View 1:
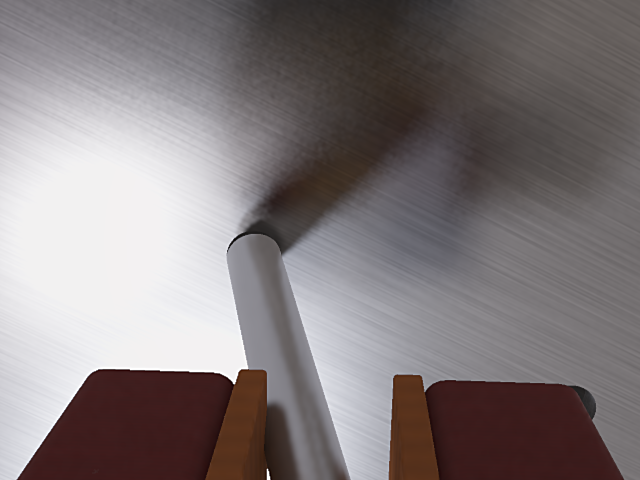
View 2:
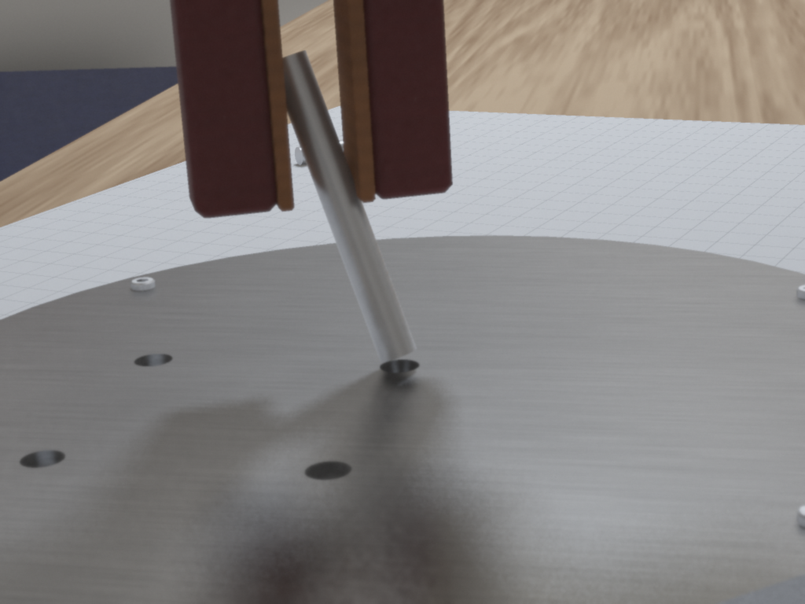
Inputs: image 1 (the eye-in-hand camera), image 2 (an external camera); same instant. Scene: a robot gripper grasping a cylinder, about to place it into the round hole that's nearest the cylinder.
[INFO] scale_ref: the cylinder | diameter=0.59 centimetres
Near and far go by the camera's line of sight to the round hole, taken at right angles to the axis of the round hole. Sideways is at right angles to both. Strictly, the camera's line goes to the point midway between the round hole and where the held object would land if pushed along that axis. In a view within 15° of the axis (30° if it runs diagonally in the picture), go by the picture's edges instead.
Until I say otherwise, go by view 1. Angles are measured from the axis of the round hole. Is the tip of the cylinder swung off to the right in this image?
No.
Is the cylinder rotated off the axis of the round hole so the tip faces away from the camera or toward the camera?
Toward
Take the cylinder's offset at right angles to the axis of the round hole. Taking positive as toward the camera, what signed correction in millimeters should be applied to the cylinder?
-0.8 mm
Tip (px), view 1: (253, 257)
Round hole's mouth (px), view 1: (254, 257)
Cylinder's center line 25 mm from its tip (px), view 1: (294, 420)
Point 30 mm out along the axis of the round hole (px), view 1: (204, 388)
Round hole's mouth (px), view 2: (399, 366)
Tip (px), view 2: (398, 355)
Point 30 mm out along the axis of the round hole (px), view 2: (387, 174)
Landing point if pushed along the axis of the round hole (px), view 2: (399, 367)
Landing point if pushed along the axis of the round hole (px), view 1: (255, 251)
